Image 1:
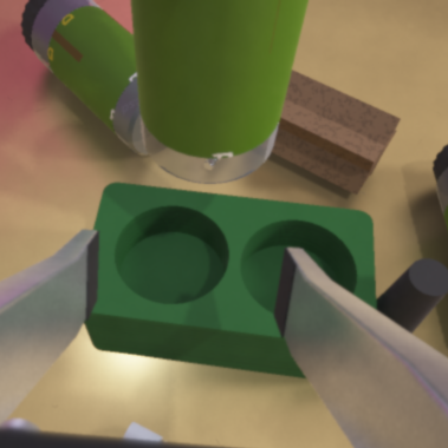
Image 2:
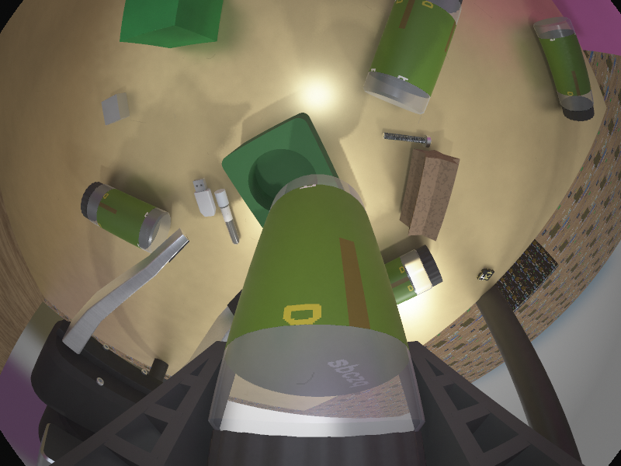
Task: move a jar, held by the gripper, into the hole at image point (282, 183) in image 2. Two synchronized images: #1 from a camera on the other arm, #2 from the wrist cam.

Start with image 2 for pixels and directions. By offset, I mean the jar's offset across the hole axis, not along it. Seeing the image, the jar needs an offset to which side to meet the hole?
The left
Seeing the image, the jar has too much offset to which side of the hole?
The right
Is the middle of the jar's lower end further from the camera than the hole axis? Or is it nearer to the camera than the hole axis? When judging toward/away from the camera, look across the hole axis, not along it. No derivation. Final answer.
nearer
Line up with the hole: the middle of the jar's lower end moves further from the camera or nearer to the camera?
further
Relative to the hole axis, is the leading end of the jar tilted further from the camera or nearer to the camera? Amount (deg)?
0 degrees
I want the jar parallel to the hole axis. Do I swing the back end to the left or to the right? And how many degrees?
0 degrees
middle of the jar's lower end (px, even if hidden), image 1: (207, 134)
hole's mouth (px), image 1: (171, 252)
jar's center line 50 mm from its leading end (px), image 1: (217, 6)
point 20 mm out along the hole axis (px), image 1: (171, 226)
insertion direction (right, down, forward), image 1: [-0.01, 0.46, 0.89]
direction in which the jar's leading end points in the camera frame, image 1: [0.00, 0.45, 0.89]
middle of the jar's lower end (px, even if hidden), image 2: (317, 217)
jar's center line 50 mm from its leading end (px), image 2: (317, 292)
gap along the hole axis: 49 mm
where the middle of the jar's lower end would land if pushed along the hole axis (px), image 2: (317, 182)
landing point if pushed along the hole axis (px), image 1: (201, 212)
